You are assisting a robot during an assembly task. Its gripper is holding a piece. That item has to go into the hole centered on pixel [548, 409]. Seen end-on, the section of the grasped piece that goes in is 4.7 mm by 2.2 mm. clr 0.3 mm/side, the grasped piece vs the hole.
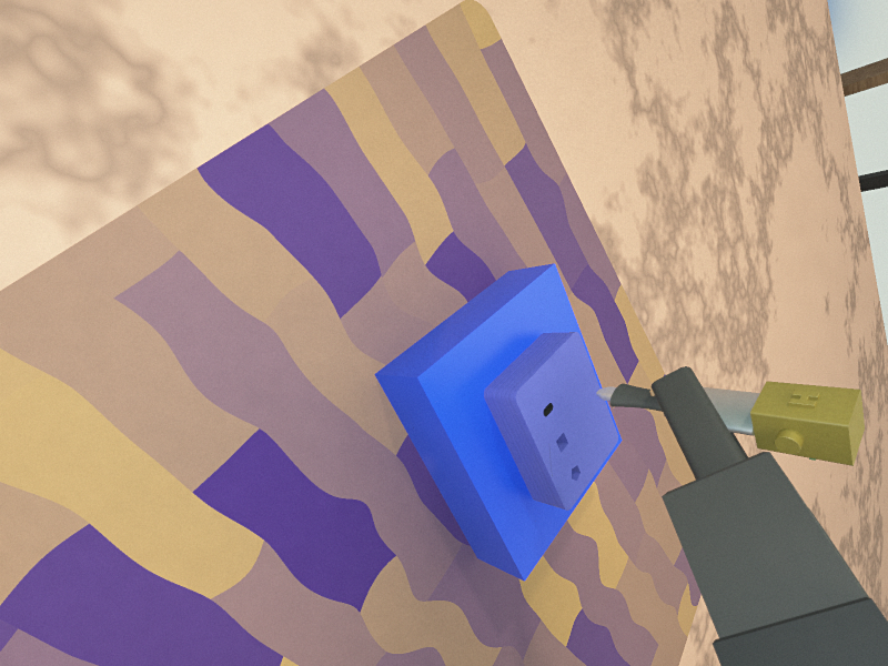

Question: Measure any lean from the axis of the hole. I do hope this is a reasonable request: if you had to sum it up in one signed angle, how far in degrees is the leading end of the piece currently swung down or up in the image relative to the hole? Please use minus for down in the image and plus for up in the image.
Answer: +3°

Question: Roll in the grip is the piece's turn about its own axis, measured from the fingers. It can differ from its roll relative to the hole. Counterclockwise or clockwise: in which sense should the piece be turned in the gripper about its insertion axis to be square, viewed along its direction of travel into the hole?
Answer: Counterclockwise

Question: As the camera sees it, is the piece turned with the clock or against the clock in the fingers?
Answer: with

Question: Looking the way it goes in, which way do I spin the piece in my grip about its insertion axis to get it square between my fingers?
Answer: Counterclockwise

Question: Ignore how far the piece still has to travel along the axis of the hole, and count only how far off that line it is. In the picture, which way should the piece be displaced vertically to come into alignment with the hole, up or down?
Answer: Down

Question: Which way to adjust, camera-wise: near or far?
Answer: Far.

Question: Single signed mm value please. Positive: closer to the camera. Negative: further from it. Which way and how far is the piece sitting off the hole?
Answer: 9.6
